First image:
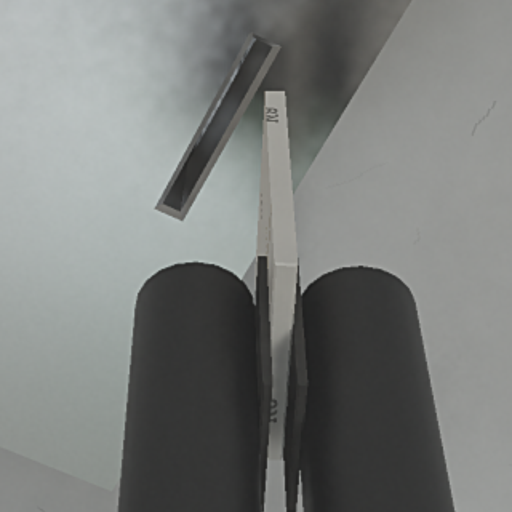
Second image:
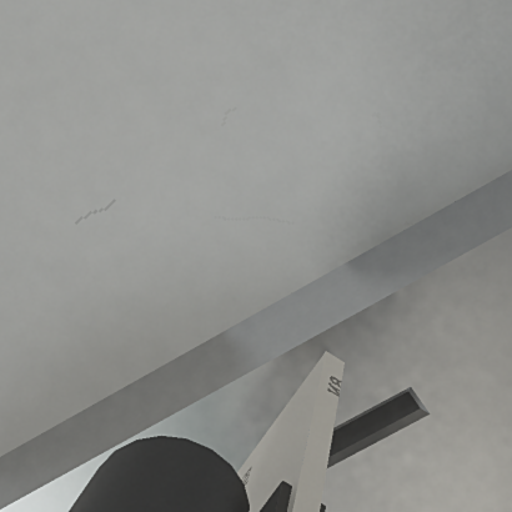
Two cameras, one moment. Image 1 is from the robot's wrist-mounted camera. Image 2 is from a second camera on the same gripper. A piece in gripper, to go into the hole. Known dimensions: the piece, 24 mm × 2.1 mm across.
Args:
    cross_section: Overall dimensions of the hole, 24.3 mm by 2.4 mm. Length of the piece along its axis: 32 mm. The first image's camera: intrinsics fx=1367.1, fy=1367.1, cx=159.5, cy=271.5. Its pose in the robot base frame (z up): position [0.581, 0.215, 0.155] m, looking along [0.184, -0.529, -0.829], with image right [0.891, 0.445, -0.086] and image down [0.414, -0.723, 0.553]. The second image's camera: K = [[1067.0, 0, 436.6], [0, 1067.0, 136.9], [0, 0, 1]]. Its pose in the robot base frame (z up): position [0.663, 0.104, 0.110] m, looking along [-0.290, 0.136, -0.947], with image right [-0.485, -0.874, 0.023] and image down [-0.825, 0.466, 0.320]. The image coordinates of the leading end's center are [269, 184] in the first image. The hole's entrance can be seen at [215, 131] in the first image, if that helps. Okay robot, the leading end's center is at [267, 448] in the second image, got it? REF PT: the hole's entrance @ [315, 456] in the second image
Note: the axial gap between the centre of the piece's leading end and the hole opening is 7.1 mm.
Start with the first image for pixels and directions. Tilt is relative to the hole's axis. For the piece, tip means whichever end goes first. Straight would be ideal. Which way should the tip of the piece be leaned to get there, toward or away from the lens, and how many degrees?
Away from the lens, 2°

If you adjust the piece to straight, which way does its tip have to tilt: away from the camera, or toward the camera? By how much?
Away from the camera, 2 degrees

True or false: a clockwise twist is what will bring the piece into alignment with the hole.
True

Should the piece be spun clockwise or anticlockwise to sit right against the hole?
clockwise

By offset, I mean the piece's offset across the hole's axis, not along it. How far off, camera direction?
2.5 mm too far from the camera.

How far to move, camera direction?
2.5 mm toward the camera.

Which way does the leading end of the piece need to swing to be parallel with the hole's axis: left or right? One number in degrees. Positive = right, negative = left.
+3

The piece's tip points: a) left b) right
a
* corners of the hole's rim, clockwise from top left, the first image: [253, 40], [272, 49], [180, 214], [161, 206]
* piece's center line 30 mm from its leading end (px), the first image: [277, 354]
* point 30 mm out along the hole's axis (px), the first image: [198, 274]
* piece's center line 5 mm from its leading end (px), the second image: [259, 478]
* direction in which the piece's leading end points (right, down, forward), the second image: [-0.01, -0.26, 0.97]
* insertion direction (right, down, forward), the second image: [-0.02, -0.32, 0.95]
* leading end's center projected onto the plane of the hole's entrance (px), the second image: [276, 407]
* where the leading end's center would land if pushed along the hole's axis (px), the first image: [270, 154]

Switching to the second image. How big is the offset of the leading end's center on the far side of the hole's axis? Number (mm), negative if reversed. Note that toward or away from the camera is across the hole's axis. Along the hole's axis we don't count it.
-5.1
